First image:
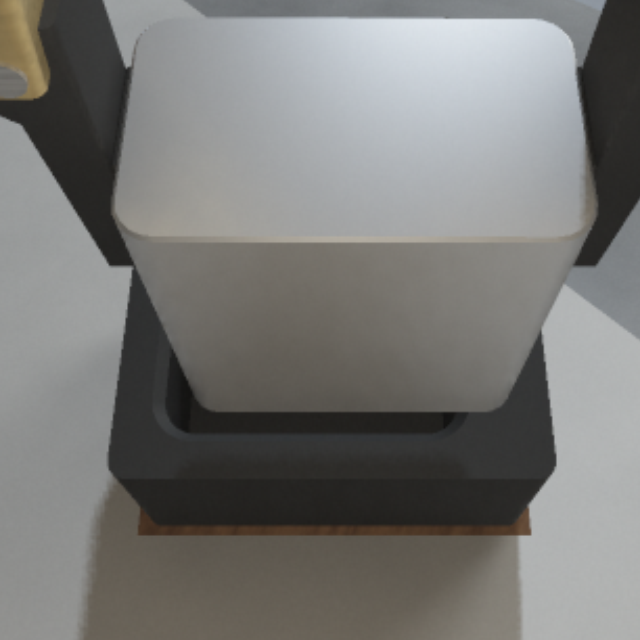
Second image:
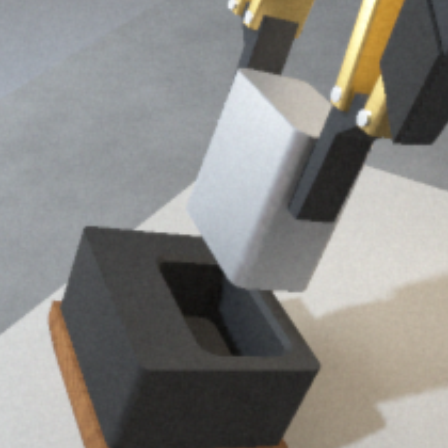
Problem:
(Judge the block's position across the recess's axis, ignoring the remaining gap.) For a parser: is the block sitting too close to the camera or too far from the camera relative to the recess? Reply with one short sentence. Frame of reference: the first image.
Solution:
It is too close to the camera.
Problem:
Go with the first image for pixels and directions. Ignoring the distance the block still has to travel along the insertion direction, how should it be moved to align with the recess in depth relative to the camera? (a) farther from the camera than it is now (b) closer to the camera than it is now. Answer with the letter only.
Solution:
a
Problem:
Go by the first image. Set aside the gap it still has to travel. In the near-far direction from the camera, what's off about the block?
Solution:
It's too near the camera.
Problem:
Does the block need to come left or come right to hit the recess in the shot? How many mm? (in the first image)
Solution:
Left, 7 mm
